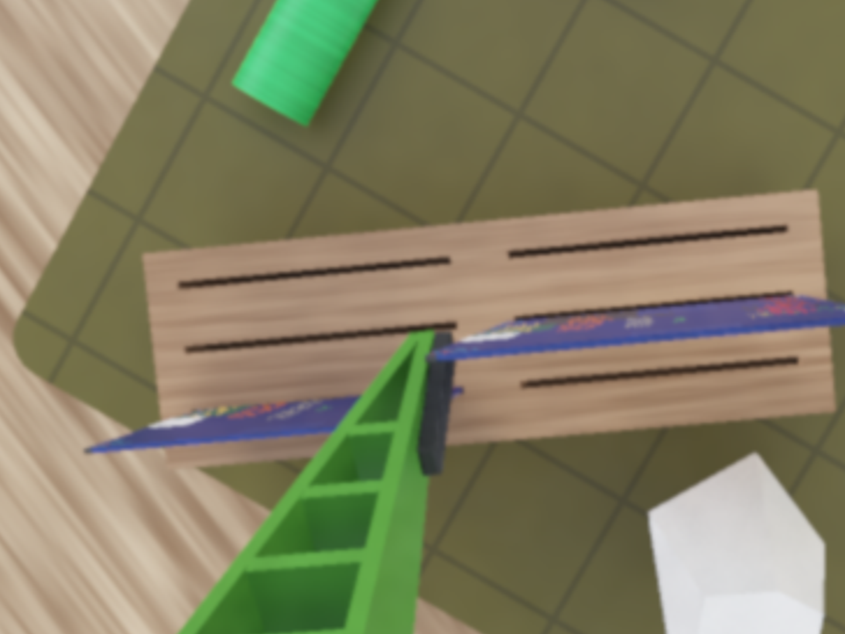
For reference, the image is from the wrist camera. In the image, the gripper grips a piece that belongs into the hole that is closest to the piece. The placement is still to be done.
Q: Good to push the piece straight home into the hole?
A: Yes. It's lined up and straight, so guide it straight in.

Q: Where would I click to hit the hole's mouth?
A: x=653, y=307

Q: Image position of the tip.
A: x=653, y=311

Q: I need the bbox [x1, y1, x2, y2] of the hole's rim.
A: [517, 290, 789, 323]

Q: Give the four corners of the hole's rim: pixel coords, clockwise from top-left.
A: x=517, y=315, x=789, y=290, x=789, y=298, x=518, y=323

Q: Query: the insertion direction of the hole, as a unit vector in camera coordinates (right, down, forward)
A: [0.04, -0.06, 1.00]

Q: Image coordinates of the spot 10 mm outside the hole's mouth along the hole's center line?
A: x=653, y=309

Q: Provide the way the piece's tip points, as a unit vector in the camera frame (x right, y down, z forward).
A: [0.05, -0.06, 1.00]

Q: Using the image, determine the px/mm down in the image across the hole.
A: 5.1

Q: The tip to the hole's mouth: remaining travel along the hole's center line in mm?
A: Hard to tell when looking along the axis: probably 10 to 37 mm. A side view would help.

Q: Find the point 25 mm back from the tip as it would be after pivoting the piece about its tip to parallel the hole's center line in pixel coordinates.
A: x=654, y=317

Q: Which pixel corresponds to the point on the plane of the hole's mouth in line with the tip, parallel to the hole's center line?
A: x=653, y=307
